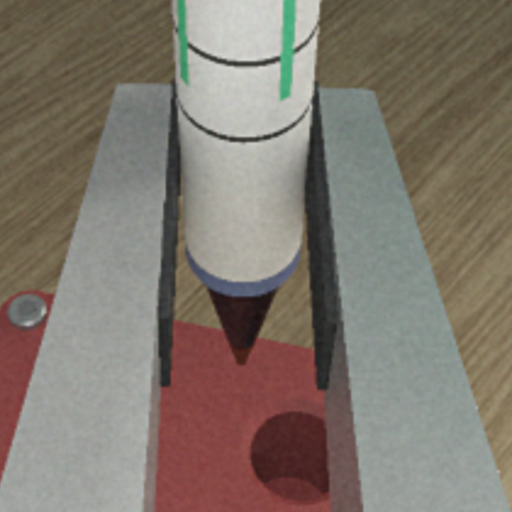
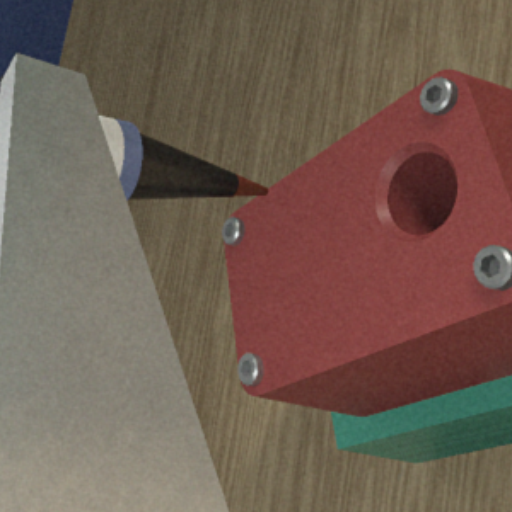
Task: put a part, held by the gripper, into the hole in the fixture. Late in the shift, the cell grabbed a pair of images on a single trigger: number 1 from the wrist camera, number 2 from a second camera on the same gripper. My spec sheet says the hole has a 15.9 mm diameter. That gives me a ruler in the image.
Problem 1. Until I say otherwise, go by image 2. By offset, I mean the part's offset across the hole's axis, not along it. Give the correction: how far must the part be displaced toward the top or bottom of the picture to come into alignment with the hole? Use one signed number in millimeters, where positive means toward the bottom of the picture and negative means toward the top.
-7.4 mm
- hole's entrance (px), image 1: [297, 449]
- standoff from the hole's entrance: 25.5 mm
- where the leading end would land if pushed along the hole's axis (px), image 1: [237, 446]
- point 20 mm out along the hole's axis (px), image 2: [324, 165]
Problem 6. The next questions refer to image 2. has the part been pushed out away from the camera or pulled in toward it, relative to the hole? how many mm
pushed out away from the camera, 6.8 mm
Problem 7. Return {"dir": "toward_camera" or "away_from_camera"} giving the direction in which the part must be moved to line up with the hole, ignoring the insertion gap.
{"dir": "toward_camera"}
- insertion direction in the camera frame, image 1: [0.00, 0.74, 0.68]
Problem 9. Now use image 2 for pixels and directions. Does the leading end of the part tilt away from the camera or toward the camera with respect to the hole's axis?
away
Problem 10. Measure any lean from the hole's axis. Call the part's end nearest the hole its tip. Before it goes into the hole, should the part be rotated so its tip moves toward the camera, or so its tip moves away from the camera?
It should be rotated so its tip moves toward the camera.
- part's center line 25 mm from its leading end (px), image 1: [242, 269]
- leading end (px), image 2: [265, 191]
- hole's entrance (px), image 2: [414, 191]
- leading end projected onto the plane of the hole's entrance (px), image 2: [377, 221]
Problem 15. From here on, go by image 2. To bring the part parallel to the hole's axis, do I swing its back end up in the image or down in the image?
up
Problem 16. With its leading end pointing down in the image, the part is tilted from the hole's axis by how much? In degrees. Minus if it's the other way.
-4
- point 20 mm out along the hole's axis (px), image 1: [305, 384]
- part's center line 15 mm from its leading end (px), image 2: [196, 178]
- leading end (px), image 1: [241, 361]
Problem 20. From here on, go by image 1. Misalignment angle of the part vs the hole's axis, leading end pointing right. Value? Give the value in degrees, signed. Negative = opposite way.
1
